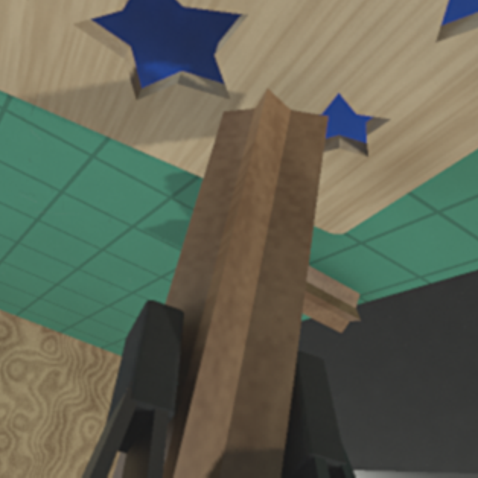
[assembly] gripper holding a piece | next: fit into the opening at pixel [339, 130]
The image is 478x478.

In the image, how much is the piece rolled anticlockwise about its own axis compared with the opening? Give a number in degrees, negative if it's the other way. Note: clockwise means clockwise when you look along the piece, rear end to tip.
2.0

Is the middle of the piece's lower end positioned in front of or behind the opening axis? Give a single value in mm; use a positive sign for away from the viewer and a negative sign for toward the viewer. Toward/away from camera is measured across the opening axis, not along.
-11.5

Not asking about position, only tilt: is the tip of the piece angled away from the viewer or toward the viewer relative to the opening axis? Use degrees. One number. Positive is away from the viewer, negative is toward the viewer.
-7.4

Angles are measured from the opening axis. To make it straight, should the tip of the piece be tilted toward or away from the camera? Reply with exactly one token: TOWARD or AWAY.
AWAY

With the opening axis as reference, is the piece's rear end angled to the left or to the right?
Left

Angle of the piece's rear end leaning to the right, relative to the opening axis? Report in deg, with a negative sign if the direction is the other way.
-4.3
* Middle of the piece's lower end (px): [276, 124]
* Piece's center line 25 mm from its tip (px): [258, 209]

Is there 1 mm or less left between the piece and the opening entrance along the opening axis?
No
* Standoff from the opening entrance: 10.1 mm
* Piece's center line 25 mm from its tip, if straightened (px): [265, 203]
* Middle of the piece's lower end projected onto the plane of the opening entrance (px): [280, 98]
